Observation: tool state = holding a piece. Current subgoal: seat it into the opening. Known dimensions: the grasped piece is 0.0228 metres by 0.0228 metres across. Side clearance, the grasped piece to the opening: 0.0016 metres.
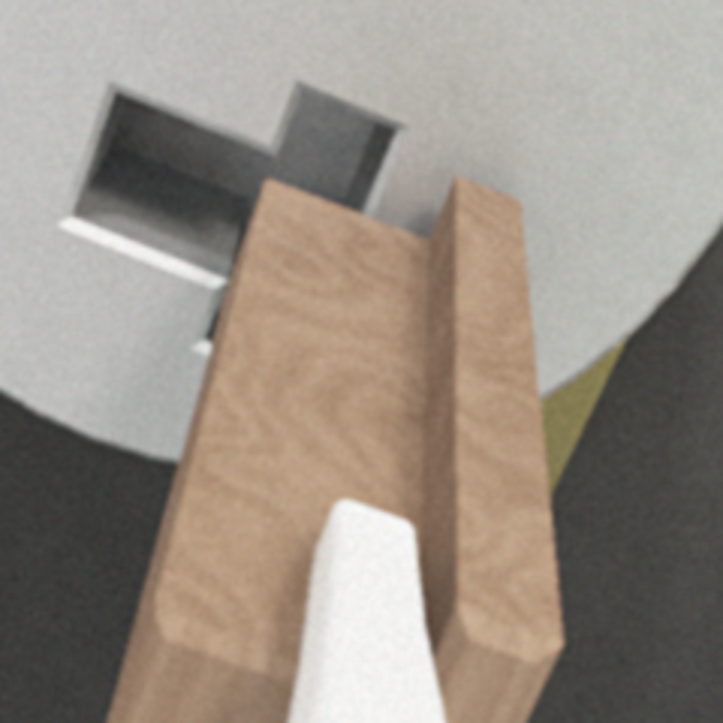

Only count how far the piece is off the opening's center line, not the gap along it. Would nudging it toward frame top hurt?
No

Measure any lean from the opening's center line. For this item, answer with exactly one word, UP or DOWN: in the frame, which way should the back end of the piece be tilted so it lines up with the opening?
UP

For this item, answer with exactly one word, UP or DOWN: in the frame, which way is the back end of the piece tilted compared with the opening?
DOWN

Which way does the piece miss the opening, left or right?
right
